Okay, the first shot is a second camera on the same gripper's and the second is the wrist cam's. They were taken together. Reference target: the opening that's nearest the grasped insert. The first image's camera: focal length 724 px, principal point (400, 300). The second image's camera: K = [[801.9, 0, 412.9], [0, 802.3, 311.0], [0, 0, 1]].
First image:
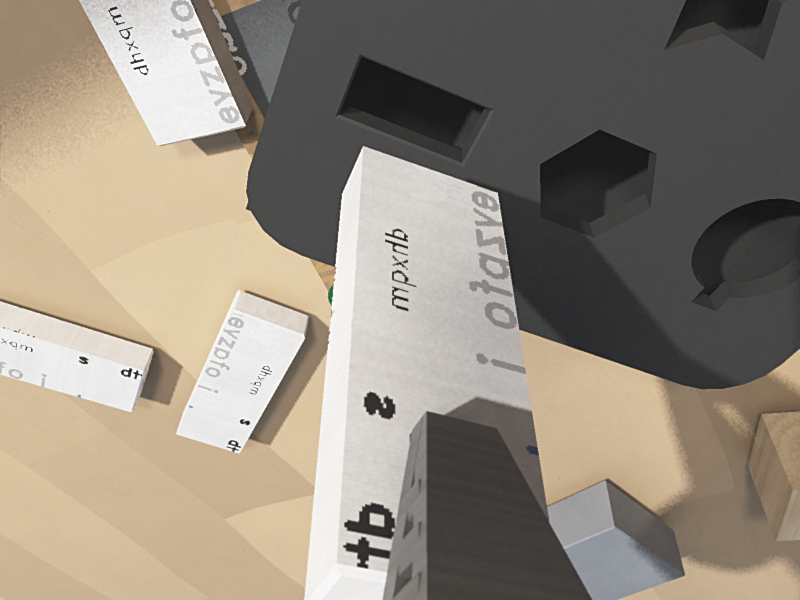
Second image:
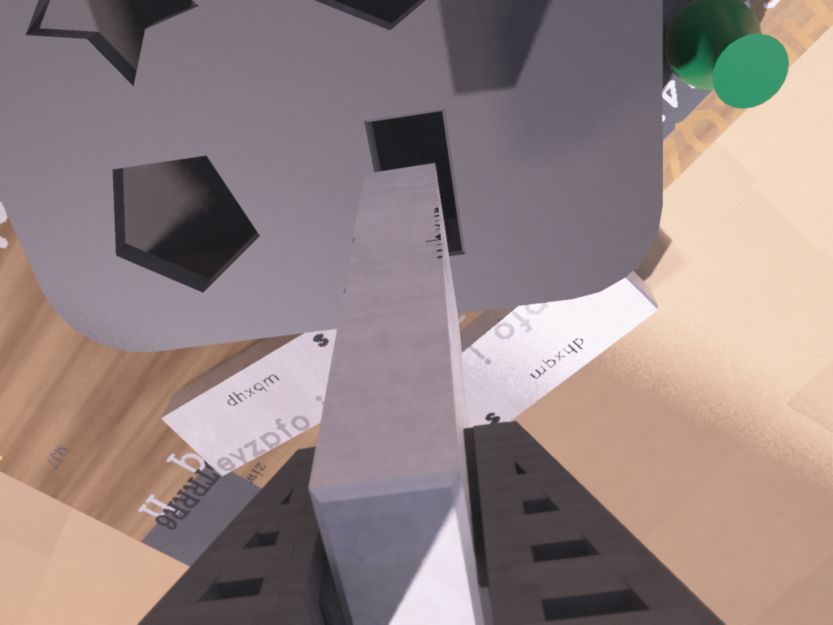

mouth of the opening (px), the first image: (414, 113)
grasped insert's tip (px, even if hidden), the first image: (419, 190)
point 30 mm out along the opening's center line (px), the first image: (409, 190)
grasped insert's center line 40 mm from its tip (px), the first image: (424, 350)
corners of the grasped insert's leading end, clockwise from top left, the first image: (366, 148), (491, 192), (468, 229), (348, 189)
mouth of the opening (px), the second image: (417, 190)
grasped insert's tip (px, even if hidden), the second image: (412, 244)
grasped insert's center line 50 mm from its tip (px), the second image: (412, 413)
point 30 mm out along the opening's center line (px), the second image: (413, 258)
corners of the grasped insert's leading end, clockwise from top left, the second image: (370, 176), (430, 167), (451, 306), (396, 314)
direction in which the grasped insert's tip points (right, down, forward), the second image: [0.00, -0.46, 0.89]
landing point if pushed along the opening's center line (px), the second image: (416, 180)
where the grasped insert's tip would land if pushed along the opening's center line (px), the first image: (422, 117)

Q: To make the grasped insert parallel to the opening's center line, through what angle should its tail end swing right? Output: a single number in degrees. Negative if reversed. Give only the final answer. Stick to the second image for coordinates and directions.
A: -1

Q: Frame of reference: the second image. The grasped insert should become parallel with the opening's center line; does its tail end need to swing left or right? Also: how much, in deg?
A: left, 1°

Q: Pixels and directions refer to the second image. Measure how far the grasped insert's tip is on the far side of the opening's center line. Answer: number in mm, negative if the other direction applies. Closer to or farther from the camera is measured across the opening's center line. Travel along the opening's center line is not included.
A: -2.1

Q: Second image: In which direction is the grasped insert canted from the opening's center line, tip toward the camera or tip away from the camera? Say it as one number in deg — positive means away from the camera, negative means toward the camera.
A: +4

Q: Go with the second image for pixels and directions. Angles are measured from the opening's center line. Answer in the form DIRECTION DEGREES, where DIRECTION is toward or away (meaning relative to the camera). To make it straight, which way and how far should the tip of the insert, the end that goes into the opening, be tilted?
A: toward 4

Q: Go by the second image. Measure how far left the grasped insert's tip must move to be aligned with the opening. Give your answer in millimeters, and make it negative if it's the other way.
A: -0.3
